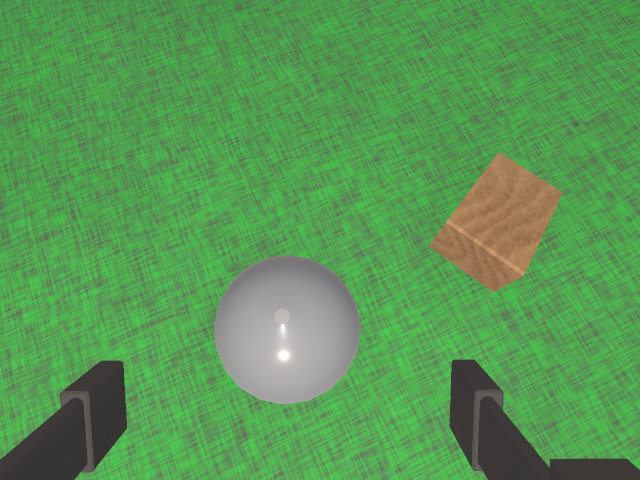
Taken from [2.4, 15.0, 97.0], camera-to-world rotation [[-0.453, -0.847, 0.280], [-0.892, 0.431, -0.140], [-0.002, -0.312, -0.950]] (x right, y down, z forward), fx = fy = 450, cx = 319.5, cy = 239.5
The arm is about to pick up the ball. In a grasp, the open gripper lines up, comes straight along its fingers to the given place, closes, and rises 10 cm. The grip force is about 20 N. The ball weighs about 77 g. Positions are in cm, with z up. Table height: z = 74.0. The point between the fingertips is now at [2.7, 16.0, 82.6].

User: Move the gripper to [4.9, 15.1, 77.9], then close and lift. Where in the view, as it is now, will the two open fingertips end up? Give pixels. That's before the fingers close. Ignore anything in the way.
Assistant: [174, 333] and [409, 332]

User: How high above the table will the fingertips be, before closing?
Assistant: 3.9 cm

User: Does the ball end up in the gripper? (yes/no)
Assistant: yes

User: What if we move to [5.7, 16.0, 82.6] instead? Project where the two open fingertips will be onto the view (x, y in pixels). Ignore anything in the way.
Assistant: [95, 308] and [401, 307]

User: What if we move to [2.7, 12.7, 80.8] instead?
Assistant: [236, 349] and [516, 348]
